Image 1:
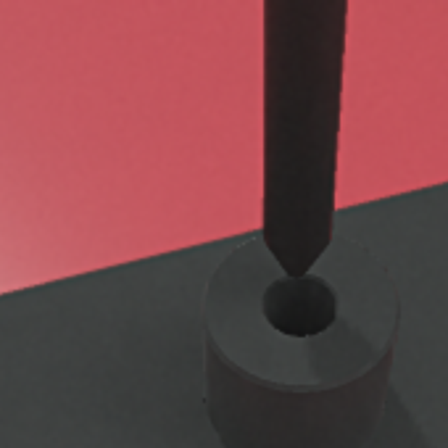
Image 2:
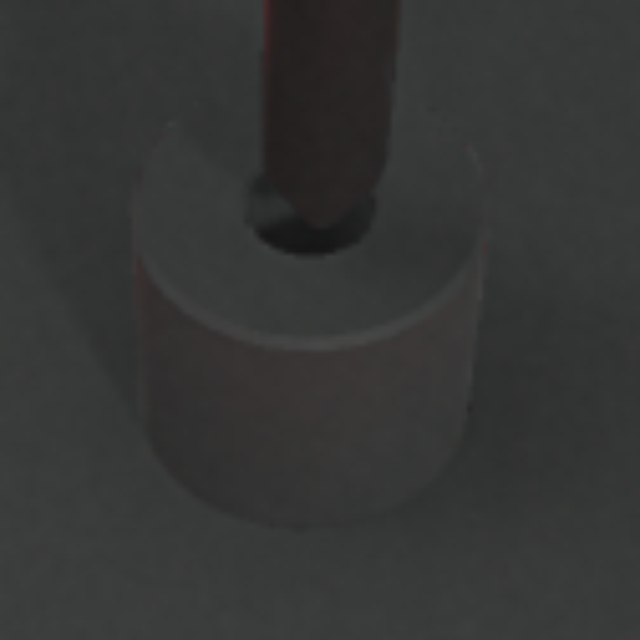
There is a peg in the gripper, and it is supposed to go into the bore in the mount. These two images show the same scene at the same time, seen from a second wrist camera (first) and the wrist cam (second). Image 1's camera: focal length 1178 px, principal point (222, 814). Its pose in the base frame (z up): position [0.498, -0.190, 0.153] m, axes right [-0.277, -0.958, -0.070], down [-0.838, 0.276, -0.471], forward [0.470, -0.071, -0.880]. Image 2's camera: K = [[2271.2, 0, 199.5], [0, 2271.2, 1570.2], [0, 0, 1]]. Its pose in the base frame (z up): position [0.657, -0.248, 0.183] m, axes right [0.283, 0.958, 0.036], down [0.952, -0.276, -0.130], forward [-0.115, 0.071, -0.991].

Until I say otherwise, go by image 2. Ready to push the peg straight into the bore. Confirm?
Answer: Not yet. Tilt the peg's rear end 8 deg away from the viewer, pivoting on its leading end. Move the peg 0.5 mm to the left and 2.3 mm away from the viewer. Then guide it straight in.
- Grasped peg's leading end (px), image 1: (296, 269)
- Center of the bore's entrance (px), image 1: (300, 304)
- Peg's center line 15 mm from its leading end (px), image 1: (302, 100)
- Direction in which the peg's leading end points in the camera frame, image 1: [0.03, 0.44, 0.90]
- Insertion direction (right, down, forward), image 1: [0.02, 0.31, 0.95]
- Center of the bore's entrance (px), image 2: (310, 201)
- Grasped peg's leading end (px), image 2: (321, 210)
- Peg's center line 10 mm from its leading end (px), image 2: (331, 35)
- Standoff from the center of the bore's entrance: 1.6 mm
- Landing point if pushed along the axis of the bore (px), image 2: (319, 239)
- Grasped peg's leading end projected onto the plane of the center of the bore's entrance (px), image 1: (295, 283)
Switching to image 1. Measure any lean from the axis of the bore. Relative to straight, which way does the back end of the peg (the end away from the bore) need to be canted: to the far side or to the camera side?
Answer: Camera side
